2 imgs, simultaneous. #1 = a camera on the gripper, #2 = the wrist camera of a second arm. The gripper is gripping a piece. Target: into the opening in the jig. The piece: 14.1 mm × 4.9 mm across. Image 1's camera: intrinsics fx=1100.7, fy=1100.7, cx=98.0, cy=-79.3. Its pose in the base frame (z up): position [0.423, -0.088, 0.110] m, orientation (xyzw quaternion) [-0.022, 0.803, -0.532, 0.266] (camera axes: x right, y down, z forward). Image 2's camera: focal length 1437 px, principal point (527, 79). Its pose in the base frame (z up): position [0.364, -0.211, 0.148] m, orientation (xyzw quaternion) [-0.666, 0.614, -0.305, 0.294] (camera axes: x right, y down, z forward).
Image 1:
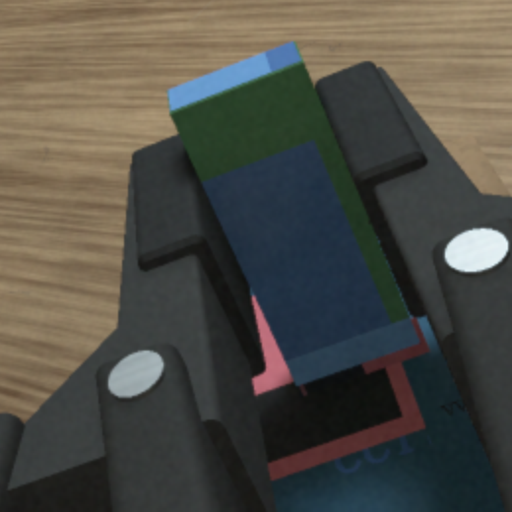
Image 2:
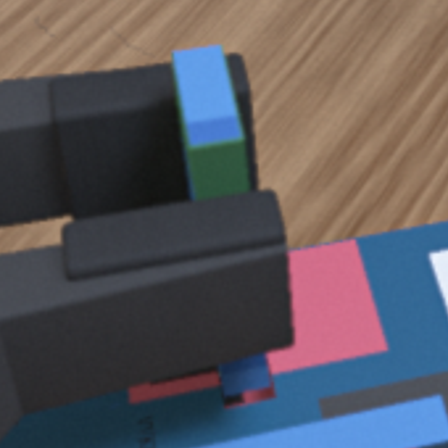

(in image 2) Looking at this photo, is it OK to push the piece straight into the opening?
Yes. It's lined up and straight, so slide it straight in.
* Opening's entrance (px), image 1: (359, 356)
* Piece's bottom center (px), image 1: (353, 350)
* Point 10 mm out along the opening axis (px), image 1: (327, 286)
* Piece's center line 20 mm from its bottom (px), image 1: (289, 205)
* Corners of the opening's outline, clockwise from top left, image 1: (291, 361), (415, 316), (430, 351), (300, 397)
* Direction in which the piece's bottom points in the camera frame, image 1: [0.40, 0.87, 0.29]
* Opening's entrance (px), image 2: (240, 350)
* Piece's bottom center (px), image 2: (237, 342)
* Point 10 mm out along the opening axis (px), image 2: (232, 290)
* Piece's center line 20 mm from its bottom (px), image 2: (221, 215)
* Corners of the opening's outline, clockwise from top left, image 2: (205, 306), (255, 296), (276, 397), (224, 408)
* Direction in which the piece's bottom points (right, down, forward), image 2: [-0.05, 0.76, 0.65]
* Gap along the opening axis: 1 mm
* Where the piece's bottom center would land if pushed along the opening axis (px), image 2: (238, 348)
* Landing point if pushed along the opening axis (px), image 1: (356, 358)
